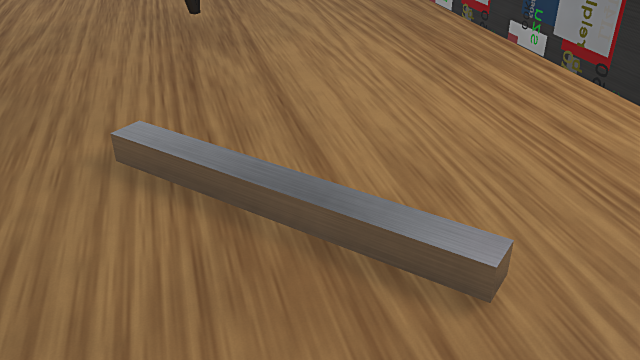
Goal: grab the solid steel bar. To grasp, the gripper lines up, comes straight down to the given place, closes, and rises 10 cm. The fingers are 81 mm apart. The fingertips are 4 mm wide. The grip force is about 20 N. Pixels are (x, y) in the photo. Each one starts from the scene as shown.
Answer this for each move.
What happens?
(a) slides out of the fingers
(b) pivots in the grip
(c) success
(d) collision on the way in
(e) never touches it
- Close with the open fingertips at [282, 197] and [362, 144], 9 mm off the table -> d
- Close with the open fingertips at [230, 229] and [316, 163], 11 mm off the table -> c
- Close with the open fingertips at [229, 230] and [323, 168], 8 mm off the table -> c
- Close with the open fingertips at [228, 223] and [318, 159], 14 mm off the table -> c
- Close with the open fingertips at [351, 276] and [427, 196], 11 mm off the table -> b
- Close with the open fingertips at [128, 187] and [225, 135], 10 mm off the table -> b
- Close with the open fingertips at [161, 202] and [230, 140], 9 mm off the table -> b
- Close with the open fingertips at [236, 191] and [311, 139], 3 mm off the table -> d
